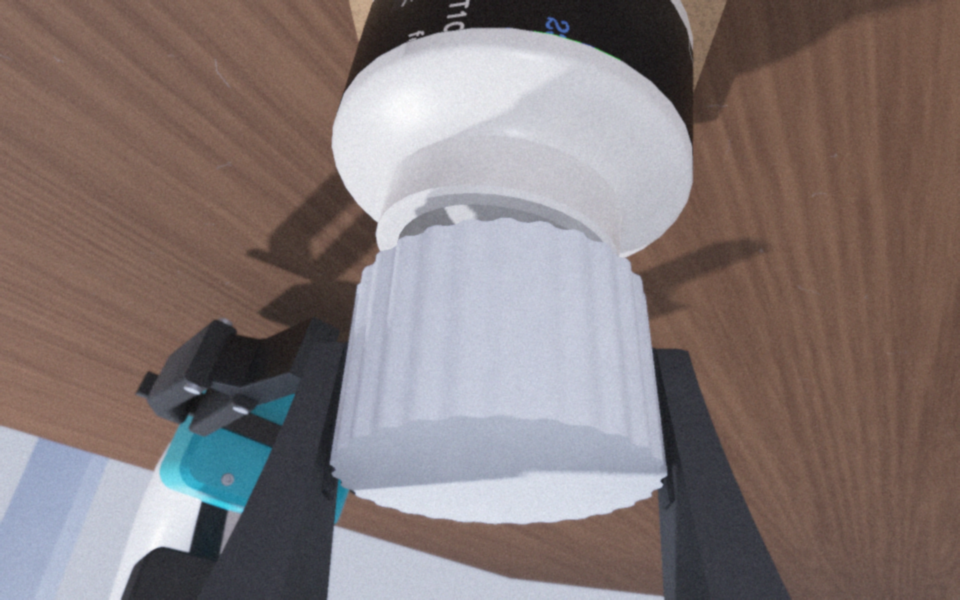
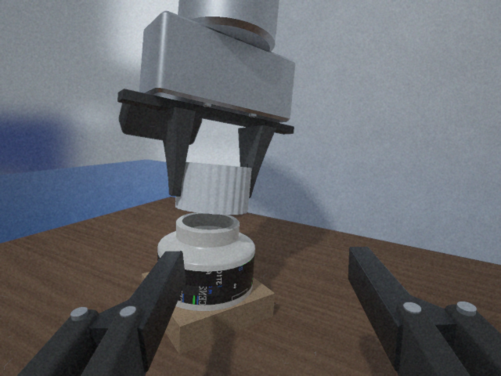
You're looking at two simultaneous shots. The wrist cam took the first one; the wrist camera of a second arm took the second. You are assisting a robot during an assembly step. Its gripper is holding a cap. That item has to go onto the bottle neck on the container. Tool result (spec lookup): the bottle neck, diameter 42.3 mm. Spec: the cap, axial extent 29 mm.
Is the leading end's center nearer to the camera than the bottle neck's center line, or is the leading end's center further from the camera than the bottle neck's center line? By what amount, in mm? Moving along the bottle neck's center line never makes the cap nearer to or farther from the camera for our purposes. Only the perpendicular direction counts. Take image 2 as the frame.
0.2 mm further
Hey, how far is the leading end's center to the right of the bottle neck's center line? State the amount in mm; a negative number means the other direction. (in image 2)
2.1
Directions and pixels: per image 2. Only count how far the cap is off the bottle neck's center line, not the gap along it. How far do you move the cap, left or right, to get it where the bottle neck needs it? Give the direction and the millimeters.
2.1 mm left
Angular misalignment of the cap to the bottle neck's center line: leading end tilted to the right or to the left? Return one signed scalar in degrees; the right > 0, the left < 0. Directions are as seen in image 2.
-2.7
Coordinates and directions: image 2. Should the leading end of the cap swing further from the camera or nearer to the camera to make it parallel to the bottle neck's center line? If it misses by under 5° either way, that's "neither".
further
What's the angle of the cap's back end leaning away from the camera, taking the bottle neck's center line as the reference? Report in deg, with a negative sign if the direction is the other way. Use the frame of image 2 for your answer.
8.9
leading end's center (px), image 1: [499, 309]
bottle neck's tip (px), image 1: [495, 262]
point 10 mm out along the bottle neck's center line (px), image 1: [487, 313]
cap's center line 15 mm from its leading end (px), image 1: [498, 390]
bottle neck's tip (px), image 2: [208, 220]
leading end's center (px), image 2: [211, 208]
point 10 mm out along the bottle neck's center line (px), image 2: [208, 206]
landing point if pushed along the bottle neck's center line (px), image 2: [211, 220]
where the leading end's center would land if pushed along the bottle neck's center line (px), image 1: [506, 266]
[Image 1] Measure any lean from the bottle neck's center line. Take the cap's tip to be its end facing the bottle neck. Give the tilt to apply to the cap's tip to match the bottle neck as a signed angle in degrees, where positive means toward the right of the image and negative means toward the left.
+6.2°
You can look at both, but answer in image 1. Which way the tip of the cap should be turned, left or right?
It should be turned to the right.
